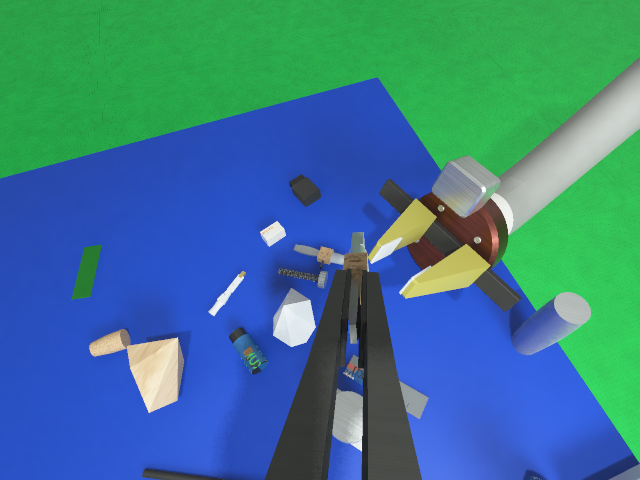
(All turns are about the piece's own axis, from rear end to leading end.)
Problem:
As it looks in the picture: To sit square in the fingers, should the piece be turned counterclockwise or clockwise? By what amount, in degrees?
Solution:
7° clockwise
